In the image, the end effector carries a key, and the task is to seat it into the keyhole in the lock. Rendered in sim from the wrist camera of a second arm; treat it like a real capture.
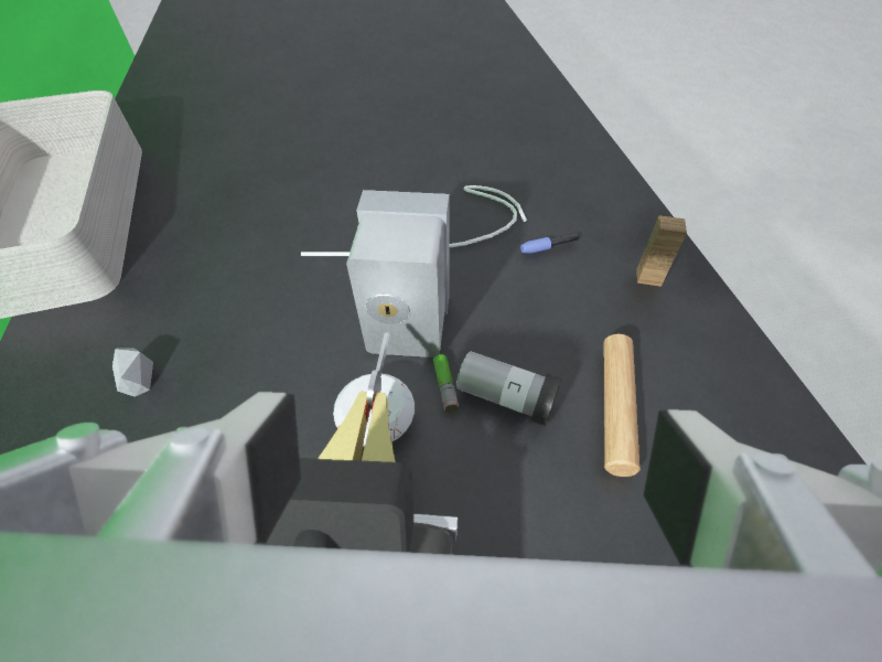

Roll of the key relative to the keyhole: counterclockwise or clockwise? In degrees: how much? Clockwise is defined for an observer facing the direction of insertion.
Can't tell exactly from this view: probably between 28.0° clockwise and 6.0° counterclockwise. A closer look or another angle would help.

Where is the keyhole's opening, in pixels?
(387, 310)

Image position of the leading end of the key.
(387, 333)

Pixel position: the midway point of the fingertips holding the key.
(374, 396)

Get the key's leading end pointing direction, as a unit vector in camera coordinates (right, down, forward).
[0.10, -0.78, 0.62]

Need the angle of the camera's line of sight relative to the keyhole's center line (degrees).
49.9°

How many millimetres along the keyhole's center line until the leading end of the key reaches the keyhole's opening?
20.0 mm

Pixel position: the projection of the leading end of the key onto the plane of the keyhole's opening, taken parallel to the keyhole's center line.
(392, 311)

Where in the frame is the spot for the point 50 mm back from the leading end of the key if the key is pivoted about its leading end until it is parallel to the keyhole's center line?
(374, 399)

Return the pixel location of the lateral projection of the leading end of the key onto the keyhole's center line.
(382, 332)
